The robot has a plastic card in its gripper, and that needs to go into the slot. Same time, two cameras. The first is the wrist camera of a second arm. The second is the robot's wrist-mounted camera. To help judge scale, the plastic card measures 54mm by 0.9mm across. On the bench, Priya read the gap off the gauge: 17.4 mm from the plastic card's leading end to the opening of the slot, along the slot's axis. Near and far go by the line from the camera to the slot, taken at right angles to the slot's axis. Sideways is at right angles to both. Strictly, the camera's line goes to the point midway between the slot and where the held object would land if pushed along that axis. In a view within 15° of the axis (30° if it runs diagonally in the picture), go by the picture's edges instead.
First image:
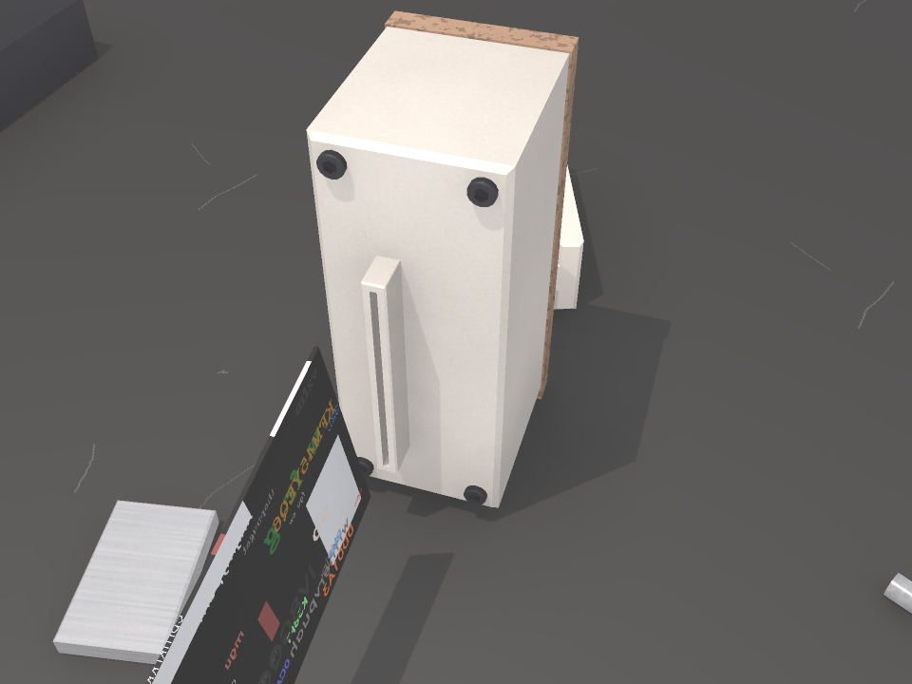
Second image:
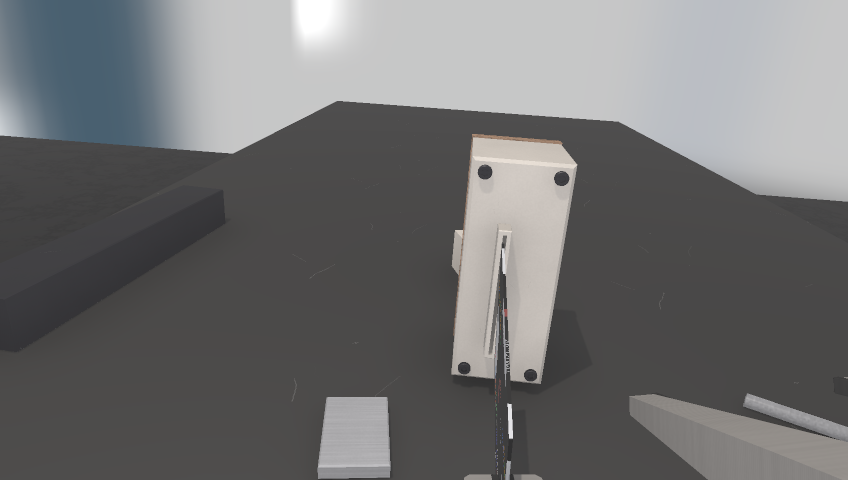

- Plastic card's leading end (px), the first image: [346, 428]
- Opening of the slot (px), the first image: [380, 387]
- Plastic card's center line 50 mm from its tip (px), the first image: [240, 663]
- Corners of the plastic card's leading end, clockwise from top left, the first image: [316, 349], [320, 350], [370, 492], [366, 491]
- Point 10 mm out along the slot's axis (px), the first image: [363, 420]
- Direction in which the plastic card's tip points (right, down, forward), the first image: [0.30, -0.76, 0.57]
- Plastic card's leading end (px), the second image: [498, 305]
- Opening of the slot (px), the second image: [497, 297]
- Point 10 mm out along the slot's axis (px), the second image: [498, 309]
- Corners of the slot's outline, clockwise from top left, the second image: [502, 237], [506, 237], [492, 353], [488, 353]
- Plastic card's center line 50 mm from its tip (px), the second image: [501, 404]
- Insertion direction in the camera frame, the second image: [0.09, -0.35, 0.93]
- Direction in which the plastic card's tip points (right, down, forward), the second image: [0.11, -0.49, 0.87]
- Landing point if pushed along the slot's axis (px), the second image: [497, 286]
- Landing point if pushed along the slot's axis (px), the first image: [376, 369]
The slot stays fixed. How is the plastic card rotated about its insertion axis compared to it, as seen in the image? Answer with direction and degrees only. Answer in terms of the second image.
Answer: counterclockwise 3.7 degrees
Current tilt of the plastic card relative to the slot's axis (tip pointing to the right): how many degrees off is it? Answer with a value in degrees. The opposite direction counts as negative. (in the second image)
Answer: 2.0
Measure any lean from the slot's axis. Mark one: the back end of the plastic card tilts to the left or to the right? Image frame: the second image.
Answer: left
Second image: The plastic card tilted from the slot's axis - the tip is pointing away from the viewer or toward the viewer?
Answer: Toward
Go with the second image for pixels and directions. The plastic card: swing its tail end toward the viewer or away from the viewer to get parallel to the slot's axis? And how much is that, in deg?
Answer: Toward, 8.8°
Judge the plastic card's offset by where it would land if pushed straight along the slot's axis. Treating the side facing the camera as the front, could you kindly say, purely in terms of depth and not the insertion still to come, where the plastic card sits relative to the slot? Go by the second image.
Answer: In front of it
